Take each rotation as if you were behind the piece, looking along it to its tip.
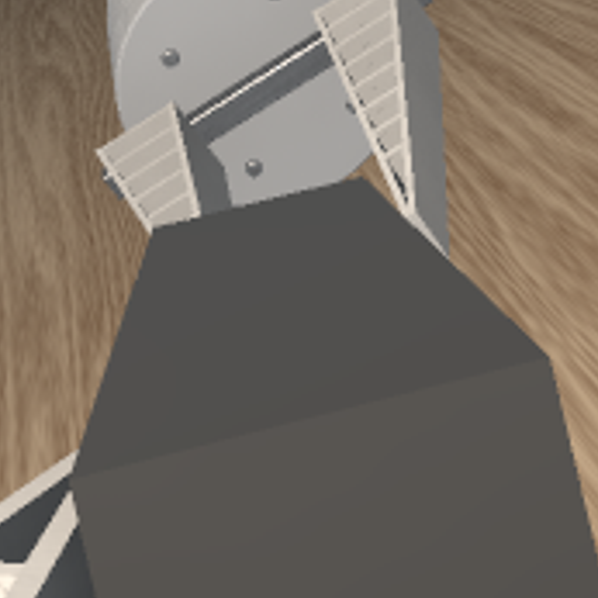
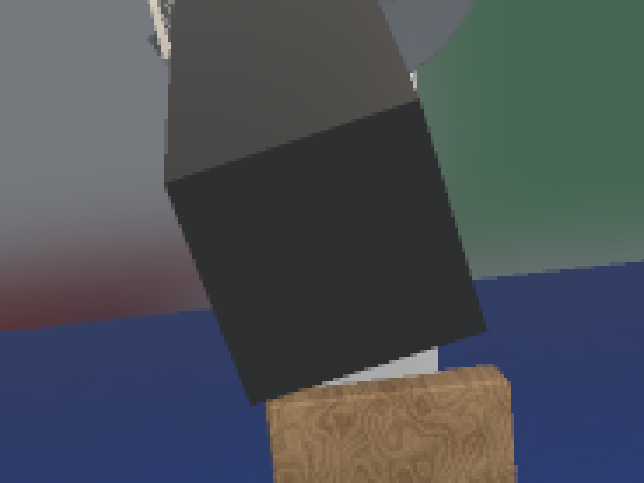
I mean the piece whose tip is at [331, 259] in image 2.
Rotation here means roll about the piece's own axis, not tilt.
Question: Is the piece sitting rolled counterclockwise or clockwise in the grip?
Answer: counterclockwise

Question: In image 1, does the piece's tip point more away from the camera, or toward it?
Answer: away
